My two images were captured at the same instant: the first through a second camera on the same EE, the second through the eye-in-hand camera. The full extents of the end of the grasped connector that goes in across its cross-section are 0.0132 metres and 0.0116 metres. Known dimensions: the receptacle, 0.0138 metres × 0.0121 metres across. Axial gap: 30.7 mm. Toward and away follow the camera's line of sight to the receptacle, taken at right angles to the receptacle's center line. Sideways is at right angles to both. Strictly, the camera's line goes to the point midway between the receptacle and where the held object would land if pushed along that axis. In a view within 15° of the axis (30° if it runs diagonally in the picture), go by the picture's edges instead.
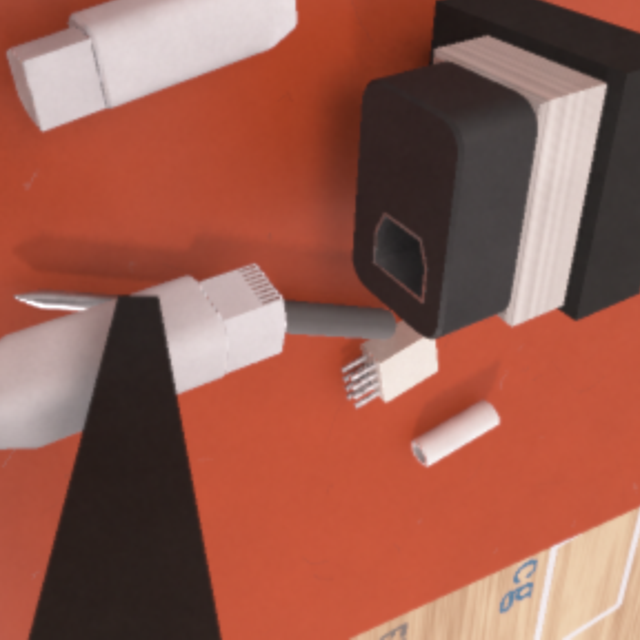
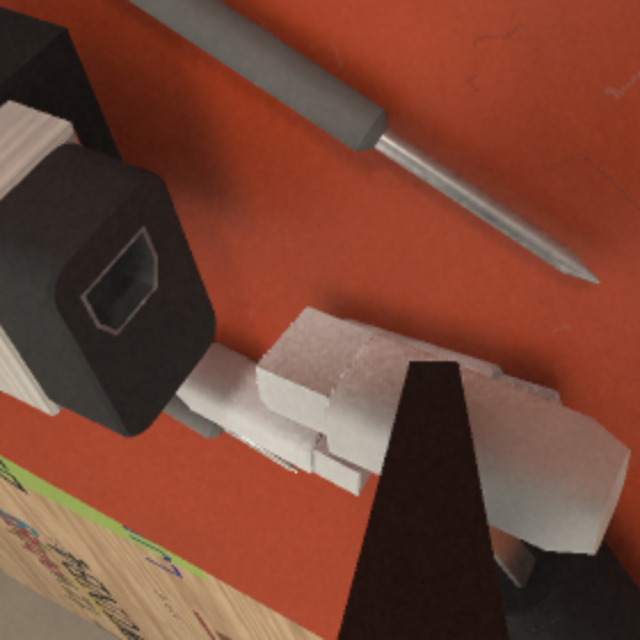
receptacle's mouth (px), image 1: [399, 254]
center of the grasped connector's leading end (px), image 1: [266, 303]
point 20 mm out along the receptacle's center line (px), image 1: [313, 285]
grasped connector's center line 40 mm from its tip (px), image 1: [54, 379]
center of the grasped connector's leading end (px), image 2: [283, 361]
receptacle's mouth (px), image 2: [125, 286]
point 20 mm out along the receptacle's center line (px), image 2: [228, 329]
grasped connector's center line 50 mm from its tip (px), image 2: [600, 496]
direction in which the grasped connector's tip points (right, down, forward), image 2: [-0.90, -0.28, 0.34]
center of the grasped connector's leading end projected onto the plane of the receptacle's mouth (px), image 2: [122, 293]
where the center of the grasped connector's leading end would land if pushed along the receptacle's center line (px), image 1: [403, 254]

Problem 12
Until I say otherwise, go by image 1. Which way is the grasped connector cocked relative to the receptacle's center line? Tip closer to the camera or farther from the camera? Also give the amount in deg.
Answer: 0°

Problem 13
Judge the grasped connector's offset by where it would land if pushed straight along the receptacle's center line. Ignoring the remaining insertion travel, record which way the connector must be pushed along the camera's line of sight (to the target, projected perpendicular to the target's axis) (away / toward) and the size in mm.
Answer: Away, 1 mm

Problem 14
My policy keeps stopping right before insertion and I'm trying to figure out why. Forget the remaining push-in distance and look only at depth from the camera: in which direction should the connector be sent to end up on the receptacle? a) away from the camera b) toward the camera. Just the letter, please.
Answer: a

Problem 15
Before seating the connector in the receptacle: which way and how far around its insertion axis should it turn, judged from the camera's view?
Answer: counterclockwise 11°

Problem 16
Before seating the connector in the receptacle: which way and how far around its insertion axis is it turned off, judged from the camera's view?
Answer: clockwise 11°

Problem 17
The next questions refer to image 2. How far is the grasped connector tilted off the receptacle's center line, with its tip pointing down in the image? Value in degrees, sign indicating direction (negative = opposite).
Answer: 0
